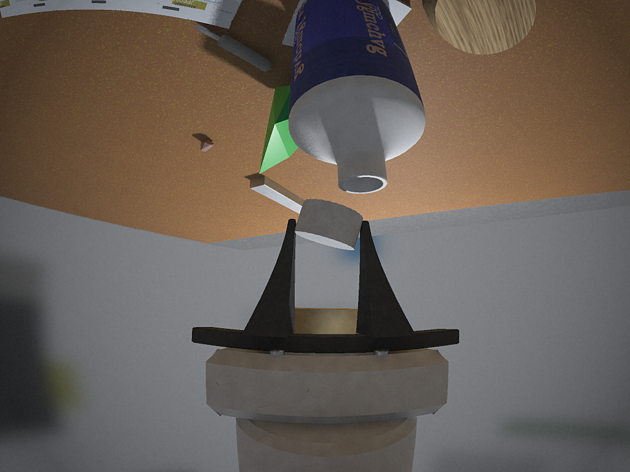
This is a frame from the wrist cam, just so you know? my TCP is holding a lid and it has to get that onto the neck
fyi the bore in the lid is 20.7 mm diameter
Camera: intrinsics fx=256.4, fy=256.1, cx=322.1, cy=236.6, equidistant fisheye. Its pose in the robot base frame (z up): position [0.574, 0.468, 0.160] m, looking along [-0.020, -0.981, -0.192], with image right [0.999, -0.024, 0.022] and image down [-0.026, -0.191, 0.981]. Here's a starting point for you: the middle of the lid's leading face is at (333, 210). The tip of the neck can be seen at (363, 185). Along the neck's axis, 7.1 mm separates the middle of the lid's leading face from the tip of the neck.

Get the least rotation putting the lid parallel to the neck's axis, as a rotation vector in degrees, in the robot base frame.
[-3, 18, 0]

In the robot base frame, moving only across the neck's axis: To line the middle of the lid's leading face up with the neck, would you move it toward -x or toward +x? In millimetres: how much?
12 mm +x

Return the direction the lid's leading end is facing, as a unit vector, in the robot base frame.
[0.30, 0.05, -0.95]

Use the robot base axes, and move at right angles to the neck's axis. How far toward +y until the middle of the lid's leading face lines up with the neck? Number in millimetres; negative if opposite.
+11

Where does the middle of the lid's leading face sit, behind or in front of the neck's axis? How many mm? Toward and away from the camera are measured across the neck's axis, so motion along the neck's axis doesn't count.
10 mm behind

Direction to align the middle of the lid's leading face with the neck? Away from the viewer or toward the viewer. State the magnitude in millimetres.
10 mm toward

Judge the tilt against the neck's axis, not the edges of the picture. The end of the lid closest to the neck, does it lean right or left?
It leans right.

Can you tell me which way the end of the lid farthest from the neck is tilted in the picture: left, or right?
Left

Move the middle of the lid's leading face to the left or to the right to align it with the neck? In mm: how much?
13 mm right

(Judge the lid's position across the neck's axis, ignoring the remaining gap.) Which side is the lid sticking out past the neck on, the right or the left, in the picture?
left

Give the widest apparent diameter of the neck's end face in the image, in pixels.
49

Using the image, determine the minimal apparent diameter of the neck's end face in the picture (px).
19

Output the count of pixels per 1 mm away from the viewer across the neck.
1.0

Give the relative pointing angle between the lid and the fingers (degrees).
18.9
